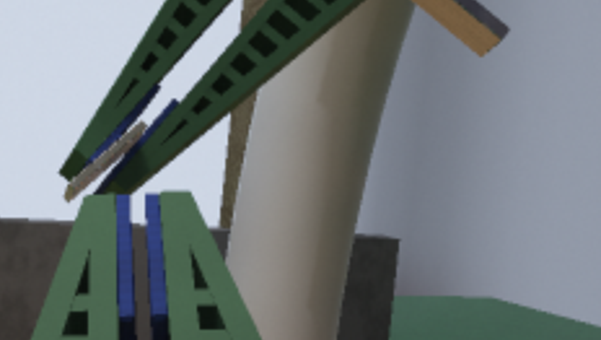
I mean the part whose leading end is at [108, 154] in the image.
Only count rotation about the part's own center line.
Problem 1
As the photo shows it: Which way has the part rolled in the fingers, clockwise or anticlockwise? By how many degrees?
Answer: Clockwise, 8°
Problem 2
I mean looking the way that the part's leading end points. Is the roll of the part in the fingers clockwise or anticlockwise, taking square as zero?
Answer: Anticlockwise
